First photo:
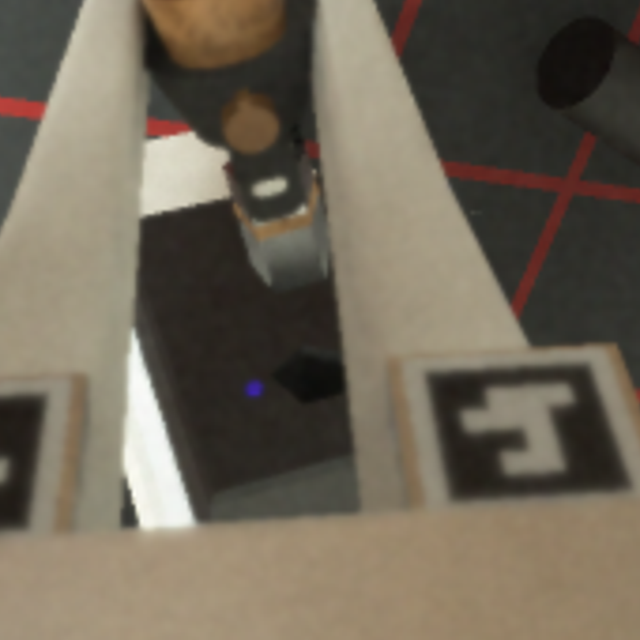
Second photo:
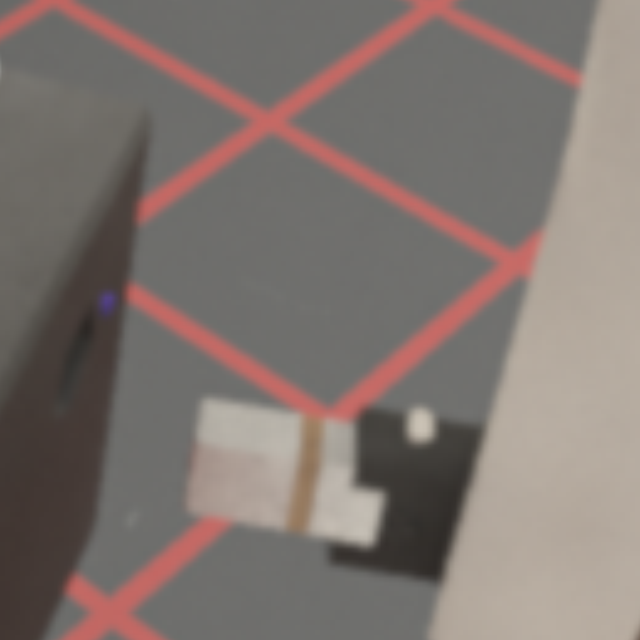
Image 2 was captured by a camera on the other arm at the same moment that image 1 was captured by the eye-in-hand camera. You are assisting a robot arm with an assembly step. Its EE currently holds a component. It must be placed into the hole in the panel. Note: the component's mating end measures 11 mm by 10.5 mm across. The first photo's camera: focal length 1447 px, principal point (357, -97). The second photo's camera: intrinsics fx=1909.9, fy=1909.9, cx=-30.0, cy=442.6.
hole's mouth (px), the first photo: (316, 373)
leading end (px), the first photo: (295, 264)
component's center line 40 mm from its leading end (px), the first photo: (222, 11)
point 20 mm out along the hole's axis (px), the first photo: (310, 249)
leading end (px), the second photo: (191, 459)
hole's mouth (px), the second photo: (75, 364)
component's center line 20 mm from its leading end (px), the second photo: (407, 496)
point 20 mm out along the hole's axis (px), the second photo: (288, 428)
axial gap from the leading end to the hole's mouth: 12.0 mm
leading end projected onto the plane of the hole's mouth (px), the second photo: (68, 421)
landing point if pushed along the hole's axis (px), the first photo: (298, 336)
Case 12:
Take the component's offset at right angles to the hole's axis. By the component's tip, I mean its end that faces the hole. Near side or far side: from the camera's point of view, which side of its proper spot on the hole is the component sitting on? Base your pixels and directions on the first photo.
Far side
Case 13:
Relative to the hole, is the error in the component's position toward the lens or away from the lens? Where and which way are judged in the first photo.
Away from the lens
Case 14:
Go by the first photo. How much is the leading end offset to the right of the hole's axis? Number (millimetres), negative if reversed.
-2.1
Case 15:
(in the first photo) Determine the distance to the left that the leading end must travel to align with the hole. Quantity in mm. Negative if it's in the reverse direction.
-2.1
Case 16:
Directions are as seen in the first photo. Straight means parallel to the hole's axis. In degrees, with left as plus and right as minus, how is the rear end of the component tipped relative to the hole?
+10°
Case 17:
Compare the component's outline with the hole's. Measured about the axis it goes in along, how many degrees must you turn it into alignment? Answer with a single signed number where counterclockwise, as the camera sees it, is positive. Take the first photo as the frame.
+9 degrees
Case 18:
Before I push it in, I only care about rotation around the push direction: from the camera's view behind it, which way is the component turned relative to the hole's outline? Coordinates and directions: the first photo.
Clockwise
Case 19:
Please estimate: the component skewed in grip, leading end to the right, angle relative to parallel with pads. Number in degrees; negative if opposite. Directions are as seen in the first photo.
13
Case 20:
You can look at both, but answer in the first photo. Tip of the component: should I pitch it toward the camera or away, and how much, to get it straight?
Toward, 2°
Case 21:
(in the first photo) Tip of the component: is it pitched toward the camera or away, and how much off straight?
Away, 2°
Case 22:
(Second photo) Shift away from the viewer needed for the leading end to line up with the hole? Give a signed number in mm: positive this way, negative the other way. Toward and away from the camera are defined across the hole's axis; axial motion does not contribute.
-5.6
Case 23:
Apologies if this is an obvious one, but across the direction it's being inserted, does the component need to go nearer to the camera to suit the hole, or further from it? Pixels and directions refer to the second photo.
nearer
